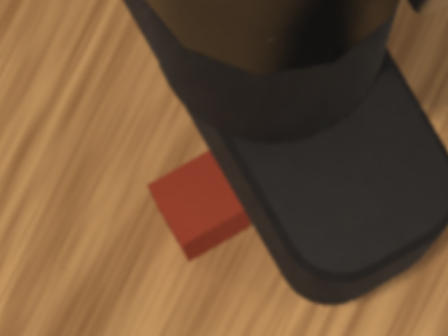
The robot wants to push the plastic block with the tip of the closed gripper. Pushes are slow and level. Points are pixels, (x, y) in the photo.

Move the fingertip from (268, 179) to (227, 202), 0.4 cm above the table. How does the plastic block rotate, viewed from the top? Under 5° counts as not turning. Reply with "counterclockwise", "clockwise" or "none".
none

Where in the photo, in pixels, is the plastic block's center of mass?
(200, 207)
